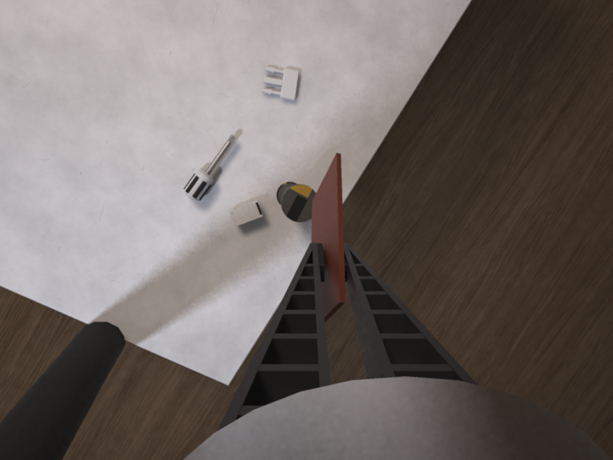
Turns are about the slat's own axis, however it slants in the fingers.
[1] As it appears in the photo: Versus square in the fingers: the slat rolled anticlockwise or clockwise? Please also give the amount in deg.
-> clockwise, 17°
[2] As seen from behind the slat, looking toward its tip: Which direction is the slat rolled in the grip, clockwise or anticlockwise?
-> clockwise
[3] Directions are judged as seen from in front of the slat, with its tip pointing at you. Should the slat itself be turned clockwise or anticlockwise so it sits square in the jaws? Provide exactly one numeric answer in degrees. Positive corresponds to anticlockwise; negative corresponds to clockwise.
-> -17
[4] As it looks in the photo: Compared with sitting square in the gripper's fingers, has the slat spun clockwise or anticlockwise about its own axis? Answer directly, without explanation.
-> clockwise
